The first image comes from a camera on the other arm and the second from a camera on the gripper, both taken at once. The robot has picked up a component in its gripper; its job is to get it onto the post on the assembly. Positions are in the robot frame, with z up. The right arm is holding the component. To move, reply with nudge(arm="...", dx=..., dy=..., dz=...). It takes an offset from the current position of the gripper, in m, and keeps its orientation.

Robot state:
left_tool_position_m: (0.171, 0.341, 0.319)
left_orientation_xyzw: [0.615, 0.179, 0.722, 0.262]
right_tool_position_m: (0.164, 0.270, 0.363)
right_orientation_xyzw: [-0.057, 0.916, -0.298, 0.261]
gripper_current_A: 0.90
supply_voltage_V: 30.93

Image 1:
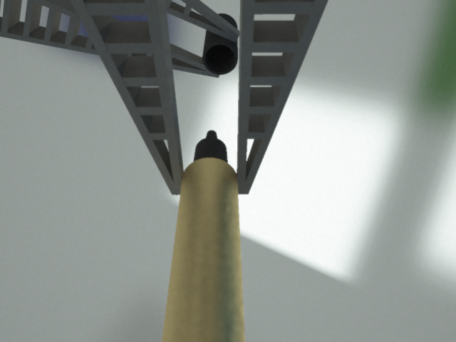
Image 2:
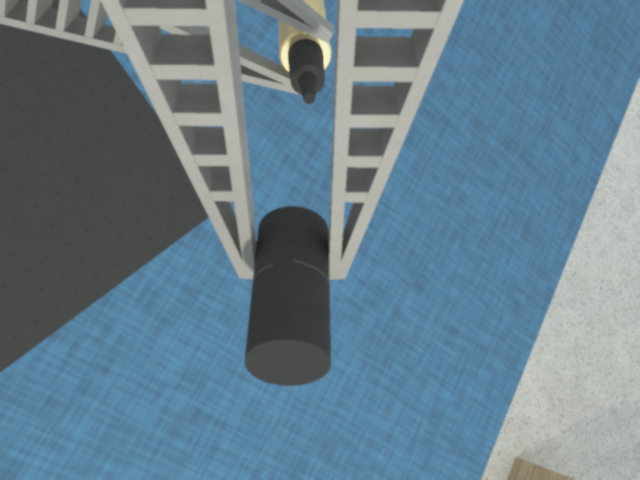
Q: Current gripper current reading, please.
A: 0.90 A

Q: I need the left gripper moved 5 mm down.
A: nudge(arm="left", dx=0.000, dy=0.000, dz=-0.005)
